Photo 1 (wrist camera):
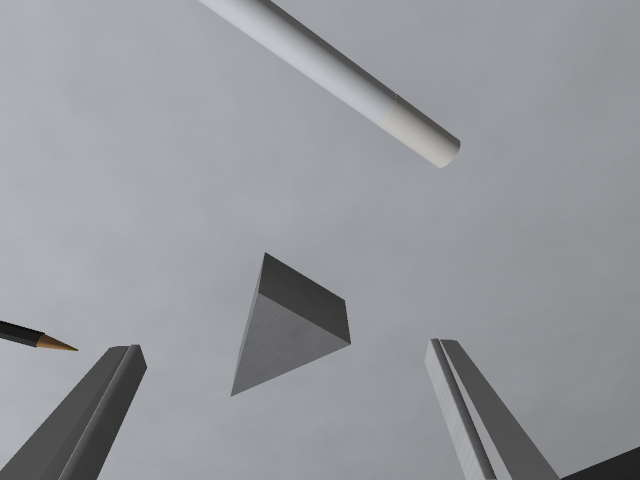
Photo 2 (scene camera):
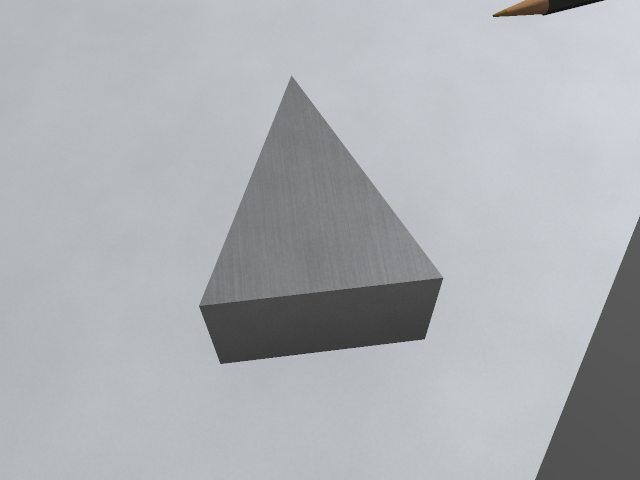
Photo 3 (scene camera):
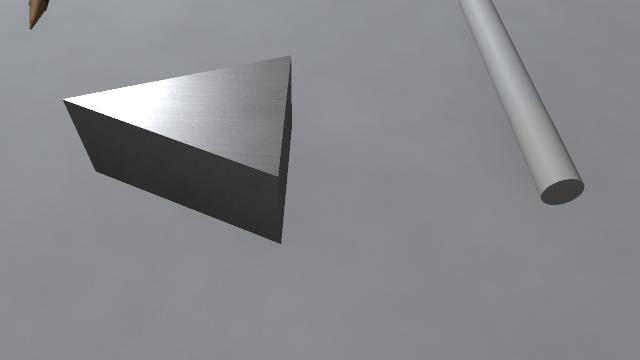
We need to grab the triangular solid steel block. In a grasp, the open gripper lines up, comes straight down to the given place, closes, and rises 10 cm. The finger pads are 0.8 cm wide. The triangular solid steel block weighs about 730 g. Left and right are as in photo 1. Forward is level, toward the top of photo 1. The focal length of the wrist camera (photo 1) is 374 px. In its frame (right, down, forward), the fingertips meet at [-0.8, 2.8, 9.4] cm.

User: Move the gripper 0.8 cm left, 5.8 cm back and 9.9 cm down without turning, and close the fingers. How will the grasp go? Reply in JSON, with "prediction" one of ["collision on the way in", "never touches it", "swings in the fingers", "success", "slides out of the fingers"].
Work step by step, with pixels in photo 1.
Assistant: Open fingertips: [220, 291] and [347, 289]
Their height above the table: 2.3 cm
Way in: clear.
The fingers overlap it by 1.5 cm from their tips.
They meet a corner or a slope.
That's too steep for friction to hold.
Answer: {"prediction": "slides out of the fingers"}

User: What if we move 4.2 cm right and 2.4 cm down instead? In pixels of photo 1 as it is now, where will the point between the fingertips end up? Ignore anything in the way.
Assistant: [425, 289]

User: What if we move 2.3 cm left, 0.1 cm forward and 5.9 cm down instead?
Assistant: [232, 235]

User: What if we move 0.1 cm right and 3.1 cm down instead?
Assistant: [292, 279]

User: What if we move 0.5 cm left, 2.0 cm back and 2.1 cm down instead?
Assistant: [277, 346]
